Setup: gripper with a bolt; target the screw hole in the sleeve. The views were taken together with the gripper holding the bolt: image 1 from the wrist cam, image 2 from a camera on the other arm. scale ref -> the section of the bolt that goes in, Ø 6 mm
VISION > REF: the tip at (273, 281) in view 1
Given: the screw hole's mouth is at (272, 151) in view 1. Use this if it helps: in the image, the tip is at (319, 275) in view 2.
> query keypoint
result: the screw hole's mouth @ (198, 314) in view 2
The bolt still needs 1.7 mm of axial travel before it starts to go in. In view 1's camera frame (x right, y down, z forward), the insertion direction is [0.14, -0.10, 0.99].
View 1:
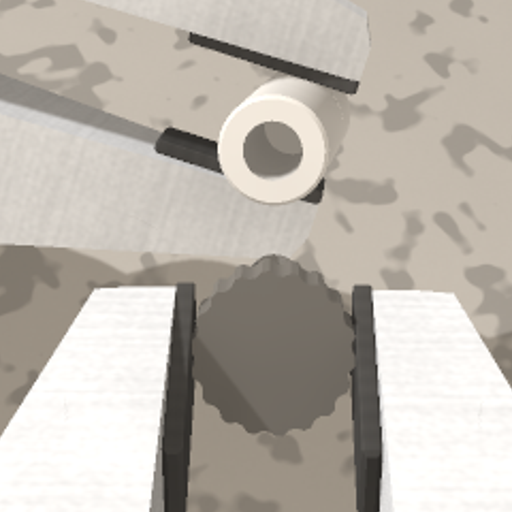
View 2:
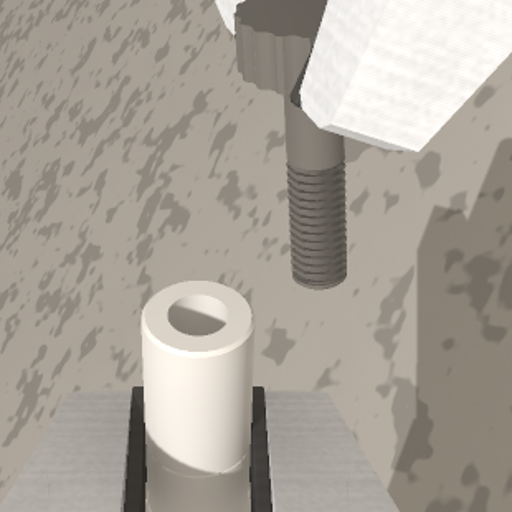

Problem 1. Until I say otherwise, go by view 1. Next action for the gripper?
Swing the bolt's tail end 7° to the left and 2° toward the bottom of the picture, pivoting on its tip. Move the bolt 14 mm toward the top of the picture. Then push it straight in.
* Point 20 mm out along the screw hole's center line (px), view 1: (244, 186)
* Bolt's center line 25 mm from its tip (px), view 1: (273, 340)
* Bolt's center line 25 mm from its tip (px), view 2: (312, 56)
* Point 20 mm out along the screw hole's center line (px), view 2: (198, 154)
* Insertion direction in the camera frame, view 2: [0.00, 0.81, 0.59]
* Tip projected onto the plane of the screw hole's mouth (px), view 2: (318, 287)
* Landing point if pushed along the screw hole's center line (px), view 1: (275, 277)
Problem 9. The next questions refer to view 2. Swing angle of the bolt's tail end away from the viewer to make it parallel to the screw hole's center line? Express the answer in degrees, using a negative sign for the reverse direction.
-6
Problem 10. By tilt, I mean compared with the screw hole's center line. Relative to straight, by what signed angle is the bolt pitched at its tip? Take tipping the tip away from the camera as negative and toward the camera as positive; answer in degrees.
+6°
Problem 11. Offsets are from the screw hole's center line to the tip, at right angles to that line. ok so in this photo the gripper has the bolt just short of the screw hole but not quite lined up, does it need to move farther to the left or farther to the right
farther to the left
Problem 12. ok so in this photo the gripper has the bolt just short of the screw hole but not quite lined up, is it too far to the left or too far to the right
too far to the right
